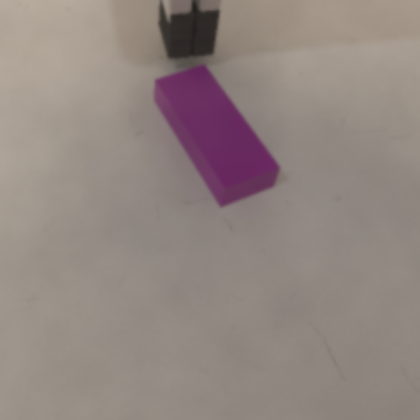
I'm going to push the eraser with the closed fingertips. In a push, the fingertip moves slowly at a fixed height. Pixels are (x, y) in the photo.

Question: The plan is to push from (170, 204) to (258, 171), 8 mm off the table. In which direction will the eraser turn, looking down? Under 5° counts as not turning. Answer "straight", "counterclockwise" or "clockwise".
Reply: counterclockwise
